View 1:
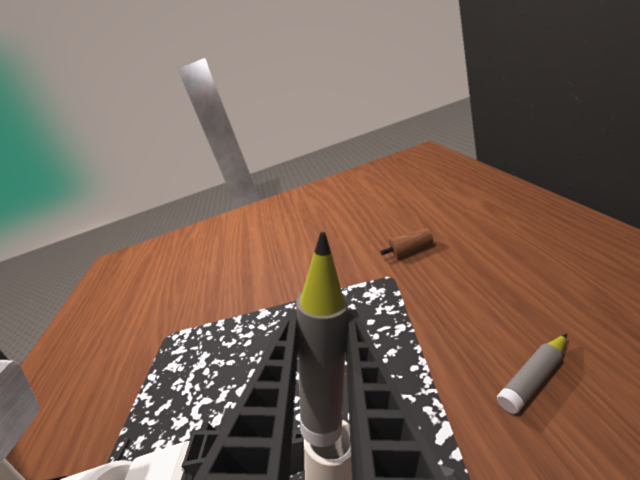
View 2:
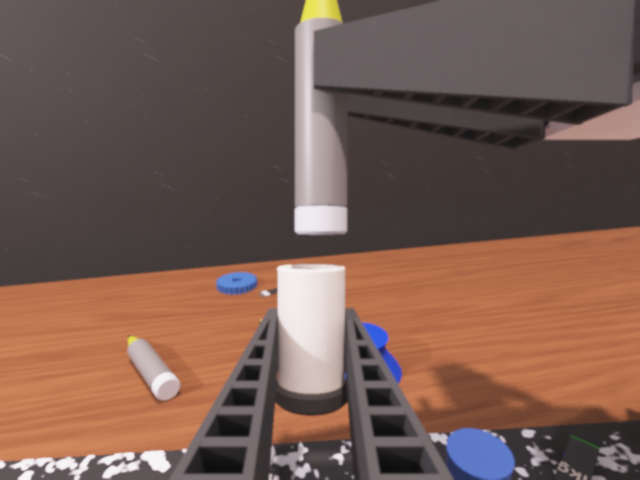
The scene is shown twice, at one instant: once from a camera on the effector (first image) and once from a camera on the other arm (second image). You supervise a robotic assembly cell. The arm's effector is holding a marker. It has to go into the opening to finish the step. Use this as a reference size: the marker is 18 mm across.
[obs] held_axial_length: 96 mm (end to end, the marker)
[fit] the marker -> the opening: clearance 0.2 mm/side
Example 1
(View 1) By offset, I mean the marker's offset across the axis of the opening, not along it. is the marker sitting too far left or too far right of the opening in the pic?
too far left

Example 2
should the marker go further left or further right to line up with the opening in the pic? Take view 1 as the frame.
further right

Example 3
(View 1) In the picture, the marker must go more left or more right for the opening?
More right

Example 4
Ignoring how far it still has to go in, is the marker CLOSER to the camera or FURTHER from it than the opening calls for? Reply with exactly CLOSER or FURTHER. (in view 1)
CLOSER

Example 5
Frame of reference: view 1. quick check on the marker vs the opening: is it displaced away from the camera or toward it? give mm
toward the camera, 3.4 mm

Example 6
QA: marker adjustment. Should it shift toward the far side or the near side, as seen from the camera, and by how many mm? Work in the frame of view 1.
Far side, 3.4 mm
